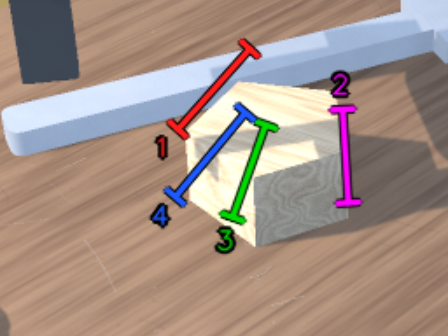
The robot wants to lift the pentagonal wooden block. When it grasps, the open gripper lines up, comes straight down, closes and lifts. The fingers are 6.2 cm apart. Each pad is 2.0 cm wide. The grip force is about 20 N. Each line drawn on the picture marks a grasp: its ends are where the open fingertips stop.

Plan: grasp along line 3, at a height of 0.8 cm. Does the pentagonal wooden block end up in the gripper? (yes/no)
no
